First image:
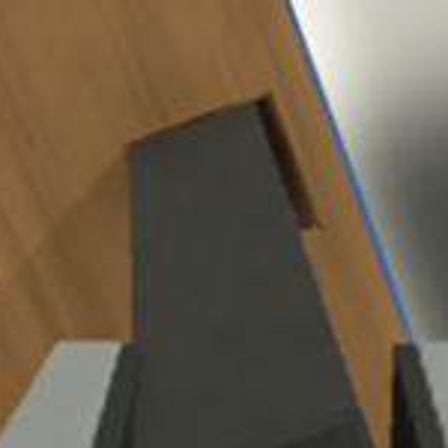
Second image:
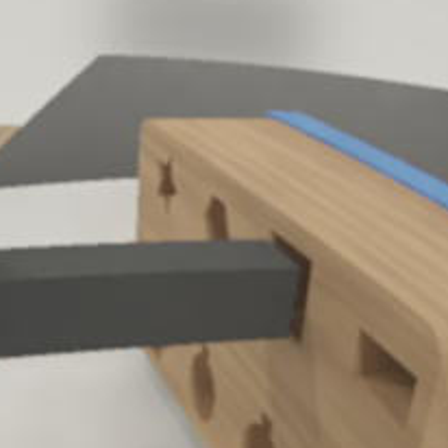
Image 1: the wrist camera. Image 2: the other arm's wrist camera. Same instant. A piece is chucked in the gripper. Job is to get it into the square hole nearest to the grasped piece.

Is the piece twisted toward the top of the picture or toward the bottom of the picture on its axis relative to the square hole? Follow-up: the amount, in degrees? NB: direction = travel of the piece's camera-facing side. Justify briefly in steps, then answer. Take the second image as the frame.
Across its tip, its midline runs from (274, 318) to (285, 256)
Matched to the square hole, that would run from (274, 319) to (284, 255)
So it's rolled about 1° toward the bottom of the picture
Answer: 1° down
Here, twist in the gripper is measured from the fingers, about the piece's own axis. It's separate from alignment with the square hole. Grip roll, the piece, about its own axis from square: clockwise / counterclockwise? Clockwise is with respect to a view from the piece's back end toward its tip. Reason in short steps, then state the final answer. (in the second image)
Across its tip, its midline runs from (274, 318) to (285, 256)
Square in the fingers, that would run from (269, 312) to (289, 262)
So it's rolled about 19° counterclockwise
Answer: Counterclockwise
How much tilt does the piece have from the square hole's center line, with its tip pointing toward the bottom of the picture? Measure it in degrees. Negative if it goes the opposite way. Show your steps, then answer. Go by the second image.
Tip at (279, 287)
50 mm back along its center line: (96, 296)
If it were straight, that would be at (95, 301)
The difference has a component of 5.7 px toward the top of the picture
At about 4.09 px/mm, that's 5.7 / 4.09 = 1.4 mm
Its back end leans asin(1.4 / 50) = 2° that way, so its tip points toward the bottom of the picture
Answer: 2
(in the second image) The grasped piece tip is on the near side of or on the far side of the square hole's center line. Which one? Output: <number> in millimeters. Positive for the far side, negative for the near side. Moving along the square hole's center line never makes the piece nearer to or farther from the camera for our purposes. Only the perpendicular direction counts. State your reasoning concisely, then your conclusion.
The second image: tip at (279, 287), square hole at (285, 287)
The first image: tip at (213, 181), square hole at (223, 190)
Let g be the gap along the axis, d the offset away from the second image's camera, and s the offset downward in the second image
s ≈ -0.1 mm
In the second image it looks 1.5 mm out along the axis: 0.89 g + 0.45 d = 1.5
In the first image it looks -1.5 mm out along the axis: 0.31 g - 0.73 d + 0.62 s = -1.5
Solving: g = 0.6 mm, d = 2.2 mm
Answer: 2.2
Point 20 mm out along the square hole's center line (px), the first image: (227, 233)
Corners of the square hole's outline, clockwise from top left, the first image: (127, 149), (266, 97), (316, 229), (181, 278)
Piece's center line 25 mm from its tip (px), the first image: (223, 235)
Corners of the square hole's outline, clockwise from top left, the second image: (271, 232), (310, 263), (298, 345), (262, 309)
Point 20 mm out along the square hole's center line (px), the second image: (214, 292)
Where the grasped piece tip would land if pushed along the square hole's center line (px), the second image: (281, 287)
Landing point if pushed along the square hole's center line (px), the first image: (213, 180)
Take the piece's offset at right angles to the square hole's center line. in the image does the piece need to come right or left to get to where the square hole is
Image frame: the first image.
right
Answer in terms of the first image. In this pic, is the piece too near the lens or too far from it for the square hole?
Too near
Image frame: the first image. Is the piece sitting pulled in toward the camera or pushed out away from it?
Pulled in toward the camera, 1.7 mm.
